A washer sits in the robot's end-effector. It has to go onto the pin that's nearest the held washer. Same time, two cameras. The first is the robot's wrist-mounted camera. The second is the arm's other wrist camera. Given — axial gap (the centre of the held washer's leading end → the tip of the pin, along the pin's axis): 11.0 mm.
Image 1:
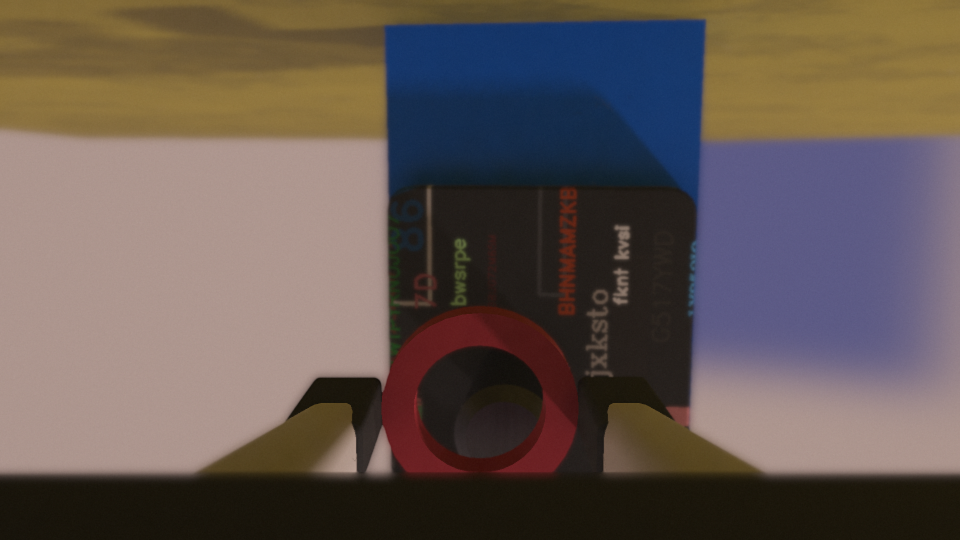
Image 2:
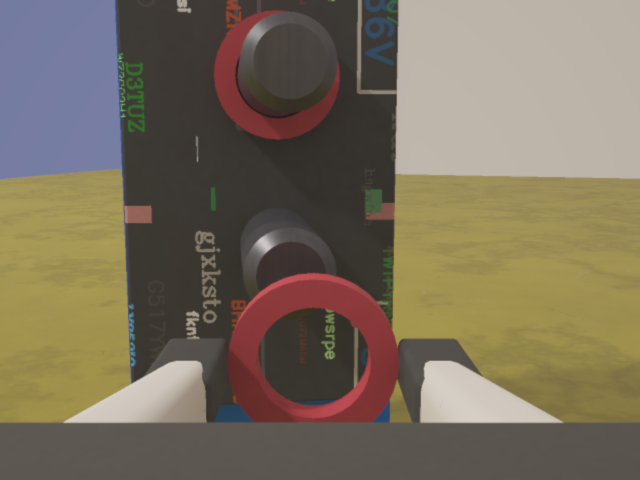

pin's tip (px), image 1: [504, 440]
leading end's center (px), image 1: [479, 397]
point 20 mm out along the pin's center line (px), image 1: [490, 497]
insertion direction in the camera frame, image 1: [0.12, -0.14, 0.98]
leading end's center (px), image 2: [313, 353]
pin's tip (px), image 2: [291, 276]
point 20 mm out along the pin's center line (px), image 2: [304, 306]
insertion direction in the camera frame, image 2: [-0.12, -0.16, 0.98]
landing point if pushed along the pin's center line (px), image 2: [305, 332]
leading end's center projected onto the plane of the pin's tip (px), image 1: [488, 375]

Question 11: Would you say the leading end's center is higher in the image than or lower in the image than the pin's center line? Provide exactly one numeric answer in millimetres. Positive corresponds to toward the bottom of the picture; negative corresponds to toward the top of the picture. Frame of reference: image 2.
10

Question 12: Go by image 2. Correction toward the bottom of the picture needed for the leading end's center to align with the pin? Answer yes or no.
no

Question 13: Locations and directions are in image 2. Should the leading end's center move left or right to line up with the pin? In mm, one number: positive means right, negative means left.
-2

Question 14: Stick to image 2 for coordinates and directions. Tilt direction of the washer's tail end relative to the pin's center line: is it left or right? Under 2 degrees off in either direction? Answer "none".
left

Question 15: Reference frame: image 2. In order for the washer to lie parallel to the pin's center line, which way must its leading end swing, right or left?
left

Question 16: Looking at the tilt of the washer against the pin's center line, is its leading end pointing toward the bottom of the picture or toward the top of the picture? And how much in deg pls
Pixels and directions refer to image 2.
down, 1 degree
